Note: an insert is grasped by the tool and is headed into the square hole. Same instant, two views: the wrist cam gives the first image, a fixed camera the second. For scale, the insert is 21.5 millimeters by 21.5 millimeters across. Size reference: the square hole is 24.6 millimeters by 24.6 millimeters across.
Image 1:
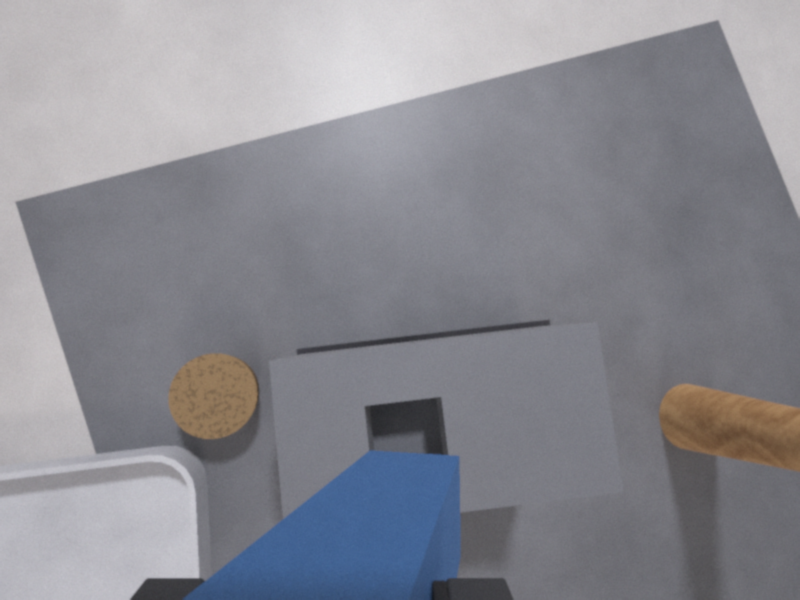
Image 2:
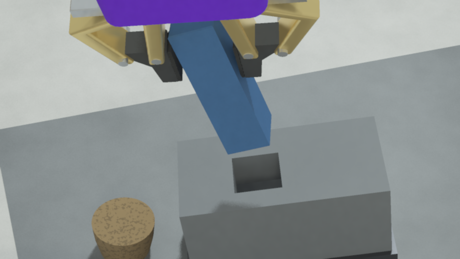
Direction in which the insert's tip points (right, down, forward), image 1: [0.23, 0.11, 0.97]
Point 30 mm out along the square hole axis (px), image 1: (410, 471)
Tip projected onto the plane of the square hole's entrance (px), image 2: (257, 180)
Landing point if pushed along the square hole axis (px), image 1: (409, 458)
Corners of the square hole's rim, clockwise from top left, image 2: (231, 158), (278, 152), (282, 187), (234, 193)
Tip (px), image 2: (250, 135)
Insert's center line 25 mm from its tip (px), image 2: (232, 99)
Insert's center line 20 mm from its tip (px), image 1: (393, 537)

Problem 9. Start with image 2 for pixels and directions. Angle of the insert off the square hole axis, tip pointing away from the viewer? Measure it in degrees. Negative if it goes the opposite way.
-4

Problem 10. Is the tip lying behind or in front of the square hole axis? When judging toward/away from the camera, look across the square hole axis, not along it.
In front
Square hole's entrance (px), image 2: (256, 172)
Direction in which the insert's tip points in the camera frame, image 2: [0.35, 0.69, 0.63]
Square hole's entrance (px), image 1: (407, 440)
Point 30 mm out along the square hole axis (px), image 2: (250, 132)

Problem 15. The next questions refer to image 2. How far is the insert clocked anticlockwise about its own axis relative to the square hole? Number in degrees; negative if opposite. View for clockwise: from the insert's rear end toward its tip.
-7

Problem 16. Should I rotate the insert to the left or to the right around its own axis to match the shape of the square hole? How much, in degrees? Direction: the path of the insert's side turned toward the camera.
Right, 7°
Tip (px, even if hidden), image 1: (414, 500)

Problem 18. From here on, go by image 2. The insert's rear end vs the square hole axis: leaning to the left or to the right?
Left

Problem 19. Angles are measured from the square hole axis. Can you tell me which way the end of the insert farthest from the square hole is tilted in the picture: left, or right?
Left
